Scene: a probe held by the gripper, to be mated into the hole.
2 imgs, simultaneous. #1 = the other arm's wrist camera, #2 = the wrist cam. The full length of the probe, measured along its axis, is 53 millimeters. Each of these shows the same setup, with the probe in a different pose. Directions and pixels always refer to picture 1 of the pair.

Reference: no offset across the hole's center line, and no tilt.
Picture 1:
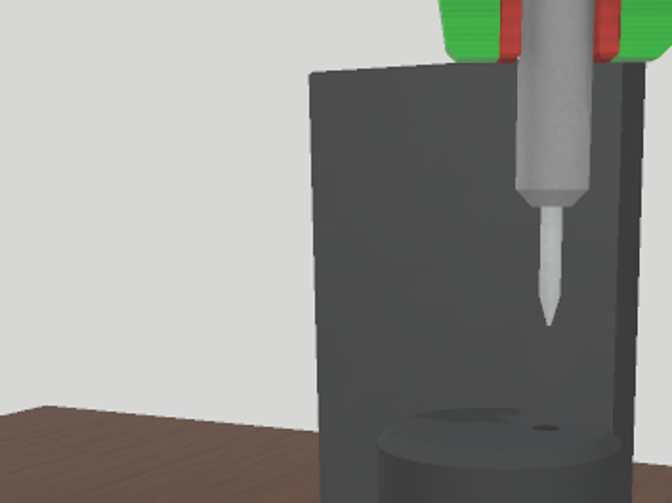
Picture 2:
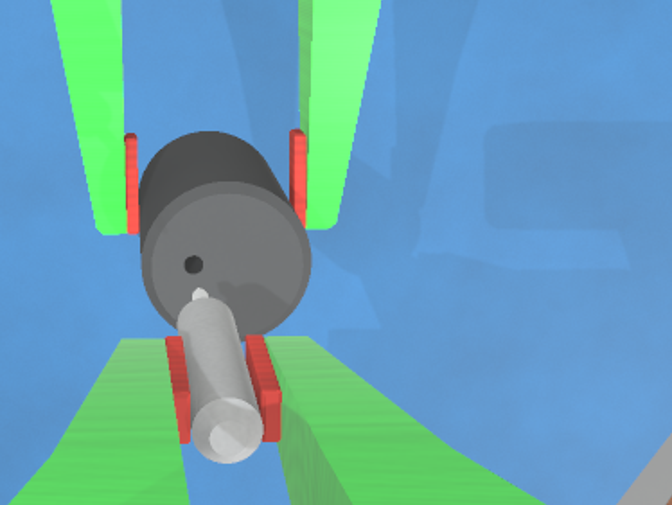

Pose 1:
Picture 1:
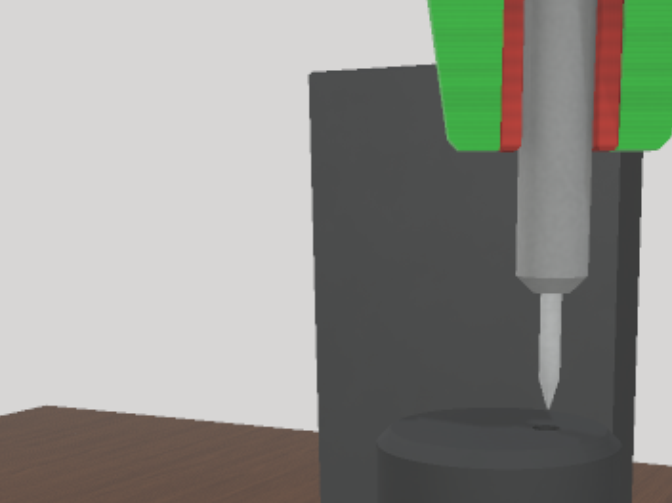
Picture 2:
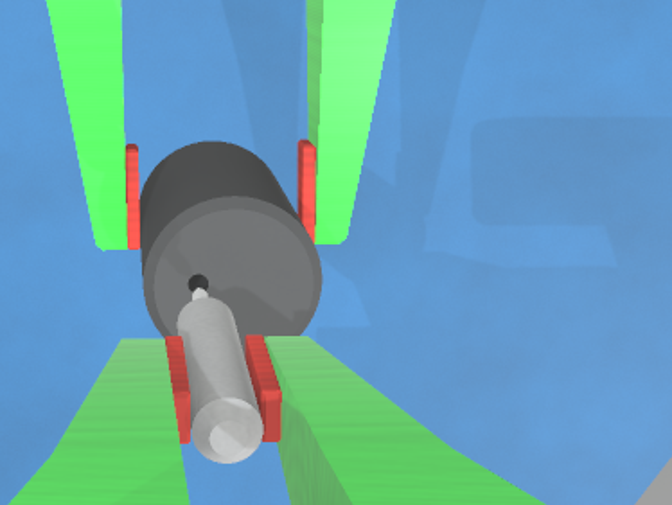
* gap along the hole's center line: 0.0025 m

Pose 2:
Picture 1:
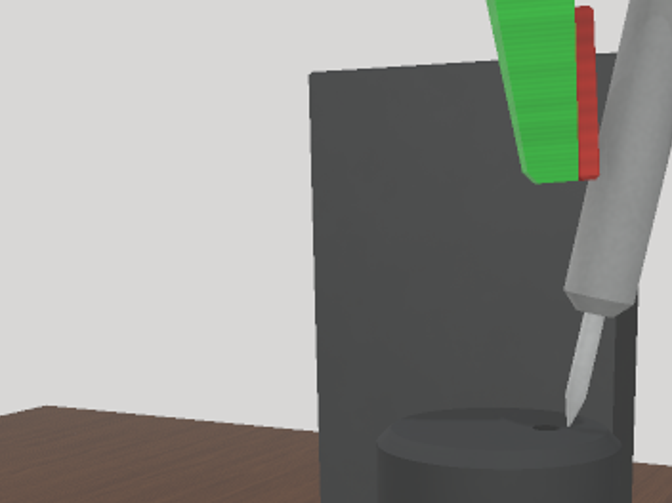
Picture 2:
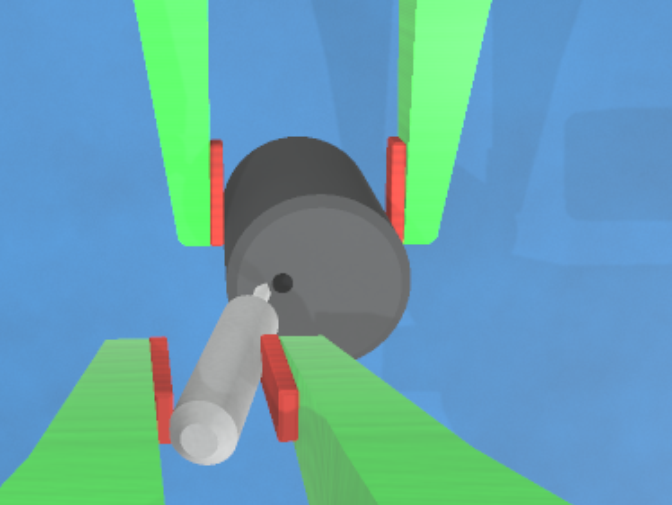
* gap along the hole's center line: 0.0002 m
